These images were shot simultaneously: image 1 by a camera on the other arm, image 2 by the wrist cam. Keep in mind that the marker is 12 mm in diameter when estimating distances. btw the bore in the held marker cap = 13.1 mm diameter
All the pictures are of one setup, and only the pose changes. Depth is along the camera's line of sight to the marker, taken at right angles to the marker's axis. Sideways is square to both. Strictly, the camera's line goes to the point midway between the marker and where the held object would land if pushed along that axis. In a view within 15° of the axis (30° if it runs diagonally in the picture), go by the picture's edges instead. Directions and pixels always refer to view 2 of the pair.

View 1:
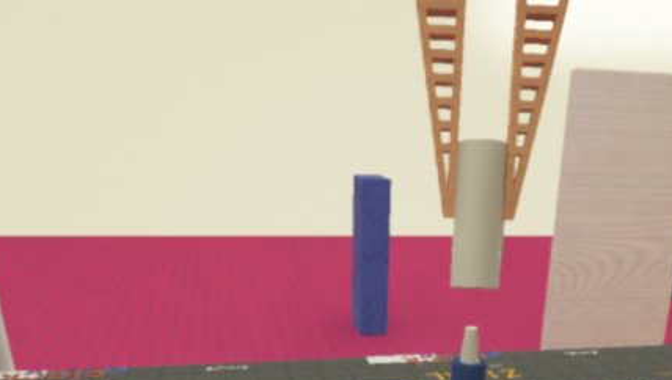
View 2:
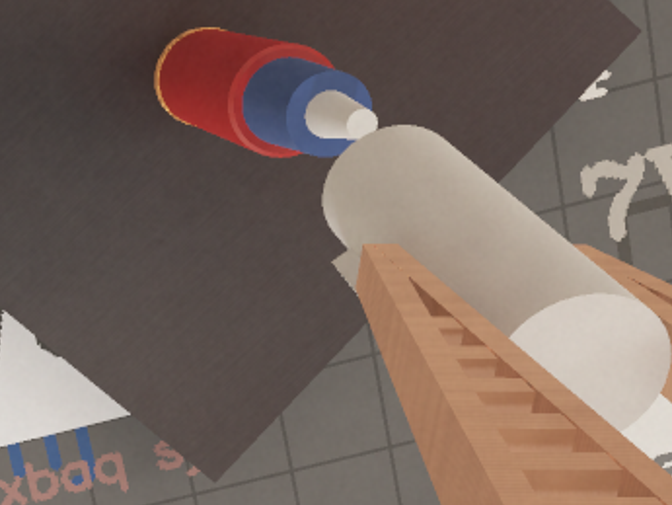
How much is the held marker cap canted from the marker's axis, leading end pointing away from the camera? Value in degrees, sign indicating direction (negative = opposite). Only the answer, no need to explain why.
-4.0
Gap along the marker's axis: 11.4 mm

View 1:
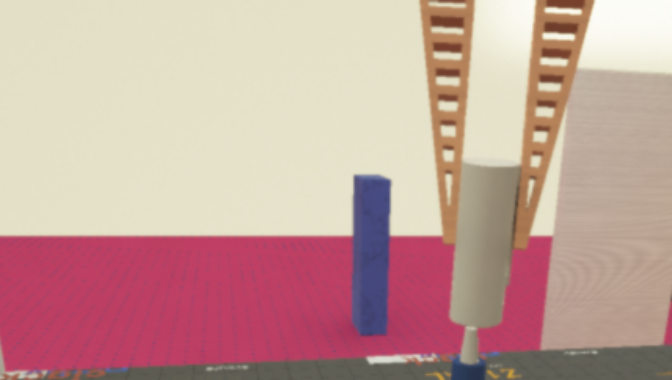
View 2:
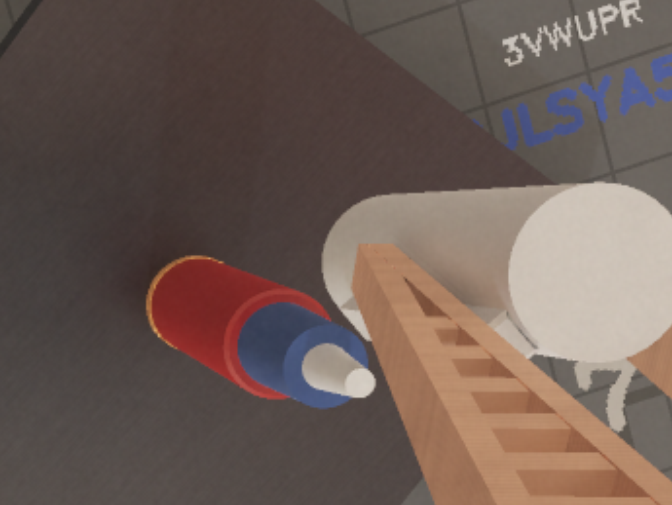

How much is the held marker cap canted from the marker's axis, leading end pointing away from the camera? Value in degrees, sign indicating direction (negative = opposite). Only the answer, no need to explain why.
+2.8

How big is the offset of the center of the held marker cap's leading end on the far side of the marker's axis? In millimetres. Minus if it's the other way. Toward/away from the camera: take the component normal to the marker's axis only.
-6.0
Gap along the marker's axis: 7.2 mm

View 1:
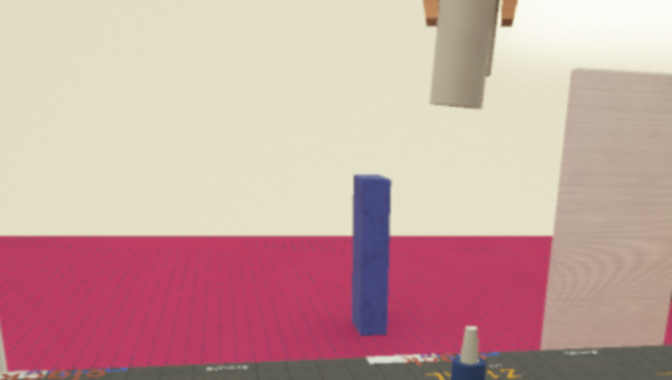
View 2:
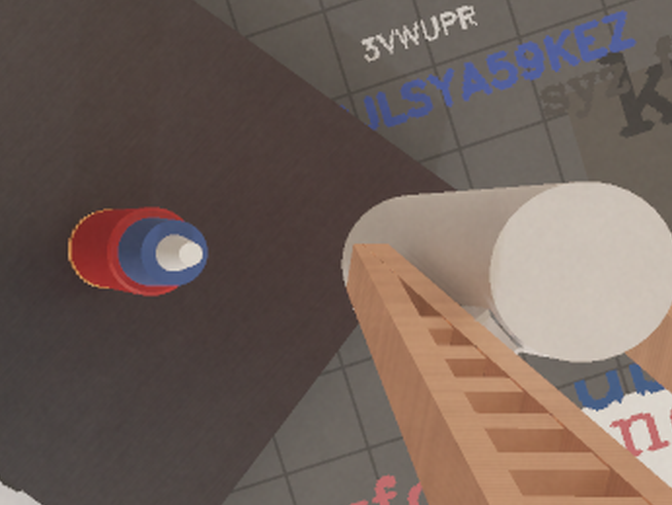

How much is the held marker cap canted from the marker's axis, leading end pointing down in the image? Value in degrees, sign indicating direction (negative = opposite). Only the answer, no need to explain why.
+0.1

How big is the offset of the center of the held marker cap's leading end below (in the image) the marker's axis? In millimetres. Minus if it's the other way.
-0.1
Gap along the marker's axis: 64.9 mm

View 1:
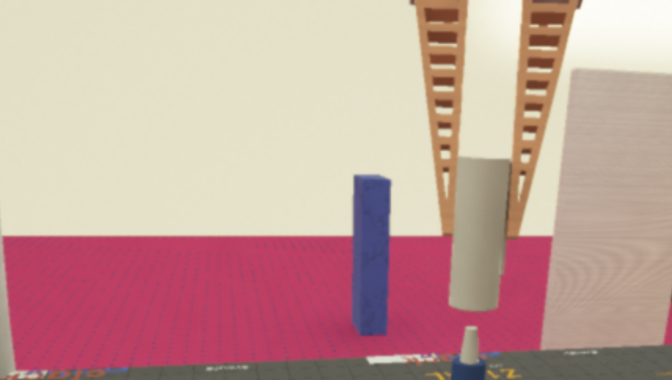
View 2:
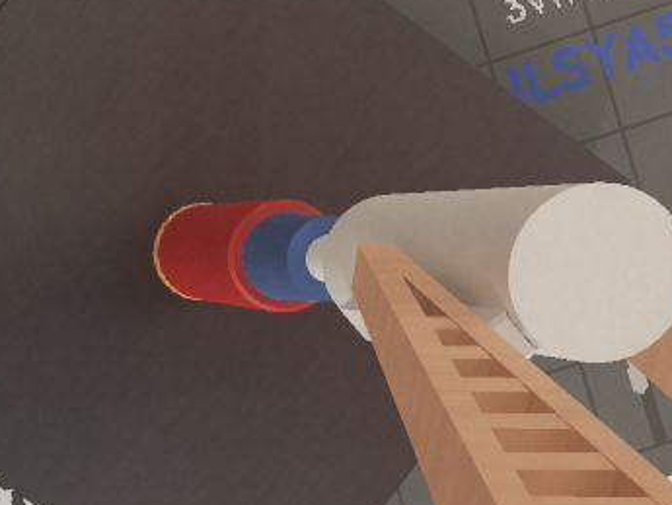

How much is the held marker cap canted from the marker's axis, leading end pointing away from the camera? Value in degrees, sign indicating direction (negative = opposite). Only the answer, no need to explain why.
0.0

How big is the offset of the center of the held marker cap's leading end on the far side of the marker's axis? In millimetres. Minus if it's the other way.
0.0
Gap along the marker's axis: 7.3 mm
